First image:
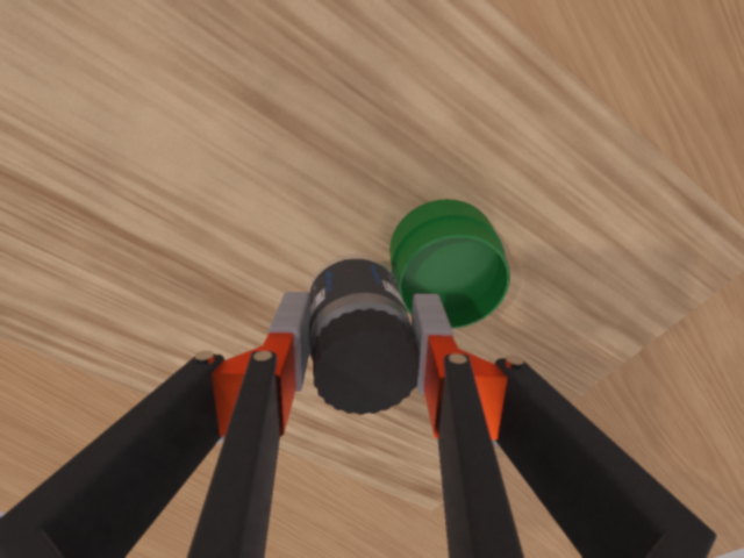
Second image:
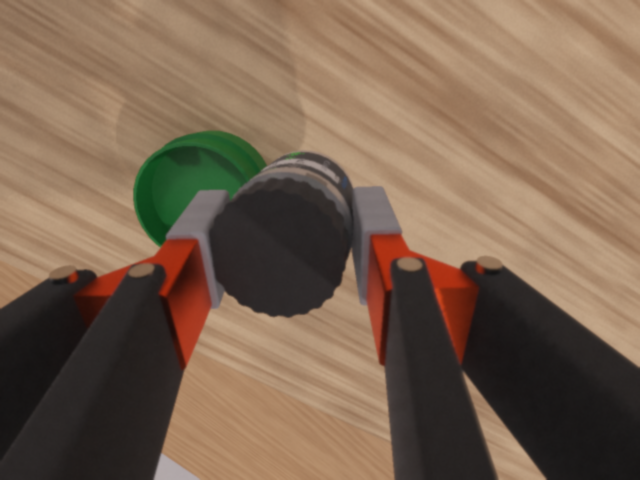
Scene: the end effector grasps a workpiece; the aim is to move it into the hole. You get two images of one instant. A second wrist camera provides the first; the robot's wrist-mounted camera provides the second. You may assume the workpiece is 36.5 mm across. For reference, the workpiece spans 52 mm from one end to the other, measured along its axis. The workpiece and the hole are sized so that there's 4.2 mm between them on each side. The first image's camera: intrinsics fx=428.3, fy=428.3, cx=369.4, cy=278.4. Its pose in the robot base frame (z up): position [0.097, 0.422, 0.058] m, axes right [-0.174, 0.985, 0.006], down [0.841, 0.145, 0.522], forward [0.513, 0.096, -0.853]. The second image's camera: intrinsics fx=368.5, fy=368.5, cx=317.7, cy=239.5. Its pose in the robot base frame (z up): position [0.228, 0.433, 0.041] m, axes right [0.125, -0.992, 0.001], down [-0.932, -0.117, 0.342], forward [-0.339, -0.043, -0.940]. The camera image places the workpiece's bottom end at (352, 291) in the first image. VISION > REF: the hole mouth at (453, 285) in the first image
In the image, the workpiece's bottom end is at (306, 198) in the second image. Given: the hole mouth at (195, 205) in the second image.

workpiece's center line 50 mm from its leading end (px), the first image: (367, 370)
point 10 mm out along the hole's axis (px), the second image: (186, 213)
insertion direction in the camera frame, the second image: [0.00, -0.34, 0.94]
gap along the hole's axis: 0.0022 m
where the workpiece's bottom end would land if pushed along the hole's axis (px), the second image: (307, 197)
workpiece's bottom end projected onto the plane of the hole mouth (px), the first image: (352, 288)
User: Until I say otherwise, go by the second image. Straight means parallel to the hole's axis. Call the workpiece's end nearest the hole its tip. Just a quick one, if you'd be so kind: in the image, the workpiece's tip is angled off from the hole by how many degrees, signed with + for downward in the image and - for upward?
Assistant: -2°
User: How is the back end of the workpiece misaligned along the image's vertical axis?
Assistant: Tilted down
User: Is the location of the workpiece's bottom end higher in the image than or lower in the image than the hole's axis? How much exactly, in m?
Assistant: higher, 0.0033 m
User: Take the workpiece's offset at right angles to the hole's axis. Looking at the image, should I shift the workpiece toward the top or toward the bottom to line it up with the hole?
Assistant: Shift it toward the bottom of the image.
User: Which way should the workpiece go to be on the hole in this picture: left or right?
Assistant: left
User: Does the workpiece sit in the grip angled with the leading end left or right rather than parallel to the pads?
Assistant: right
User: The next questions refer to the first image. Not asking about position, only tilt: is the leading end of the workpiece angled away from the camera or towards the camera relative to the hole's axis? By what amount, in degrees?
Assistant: away, 1°
